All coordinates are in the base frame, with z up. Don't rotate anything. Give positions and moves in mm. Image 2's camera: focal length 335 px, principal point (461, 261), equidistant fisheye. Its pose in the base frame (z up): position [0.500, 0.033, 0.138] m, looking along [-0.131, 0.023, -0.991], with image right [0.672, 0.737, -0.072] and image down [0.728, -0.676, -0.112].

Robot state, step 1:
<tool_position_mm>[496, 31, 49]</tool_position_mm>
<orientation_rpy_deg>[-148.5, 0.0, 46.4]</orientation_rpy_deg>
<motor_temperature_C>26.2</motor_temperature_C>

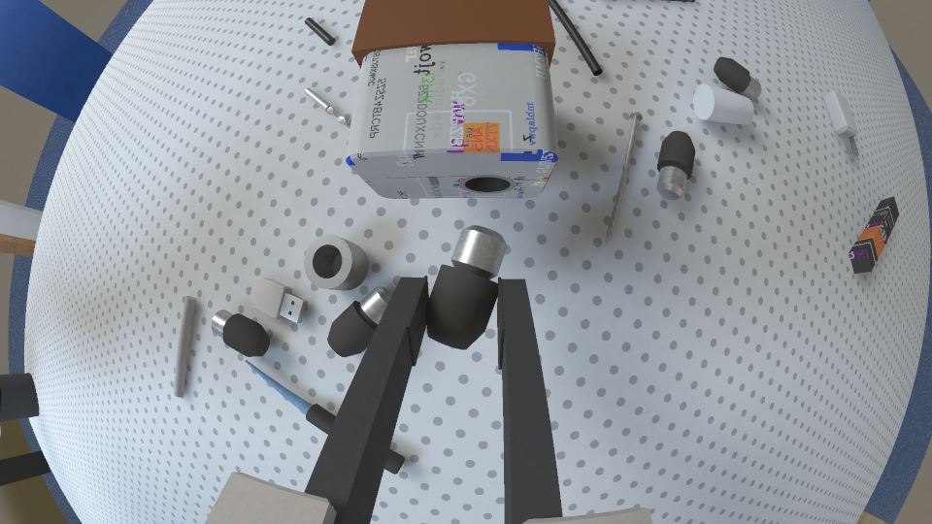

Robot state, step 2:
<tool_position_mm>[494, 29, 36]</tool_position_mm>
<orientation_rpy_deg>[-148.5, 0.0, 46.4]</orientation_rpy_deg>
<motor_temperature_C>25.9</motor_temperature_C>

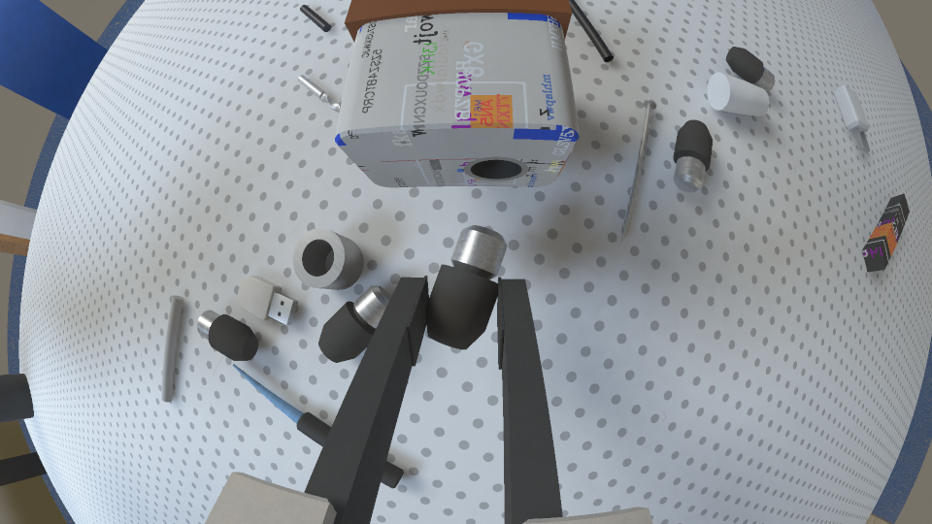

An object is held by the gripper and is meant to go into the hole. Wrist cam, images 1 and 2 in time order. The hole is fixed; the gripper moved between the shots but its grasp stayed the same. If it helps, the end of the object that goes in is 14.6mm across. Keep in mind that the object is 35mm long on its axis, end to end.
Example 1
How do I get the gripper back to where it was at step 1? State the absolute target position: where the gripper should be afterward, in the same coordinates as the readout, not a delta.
[496, 31, 49]
